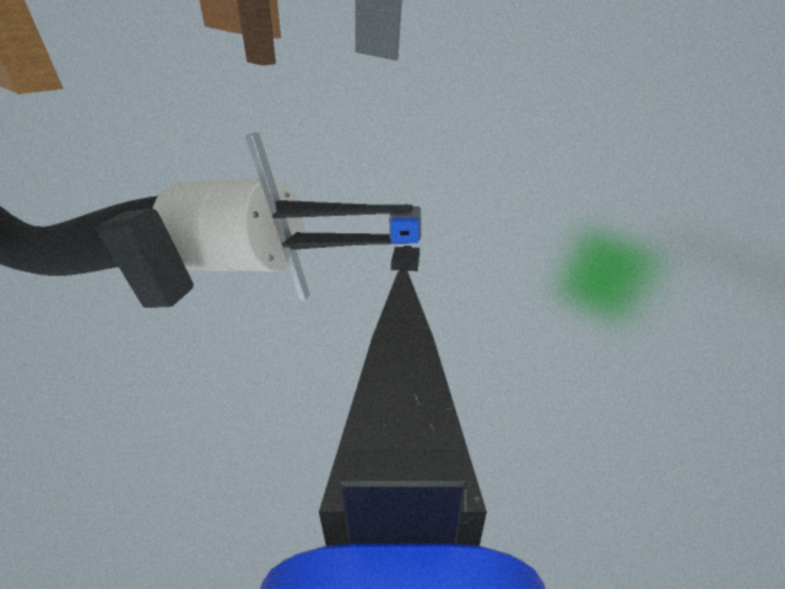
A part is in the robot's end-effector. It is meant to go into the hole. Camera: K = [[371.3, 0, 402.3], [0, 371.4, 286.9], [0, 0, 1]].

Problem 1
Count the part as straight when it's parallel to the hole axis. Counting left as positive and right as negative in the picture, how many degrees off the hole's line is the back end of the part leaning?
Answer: 2.9°

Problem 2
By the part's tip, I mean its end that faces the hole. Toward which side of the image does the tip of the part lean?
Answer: Right

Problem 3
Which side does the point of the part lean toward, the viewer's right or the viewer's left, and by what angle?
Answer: The viewer's right, 2.9°

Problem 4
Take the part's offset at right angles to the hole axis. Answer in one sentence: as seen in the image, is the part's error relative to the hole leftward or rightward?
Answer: Its error is rightward.

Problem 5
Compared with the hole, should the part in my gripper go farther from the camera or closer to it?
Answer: It should go closer to the camera.
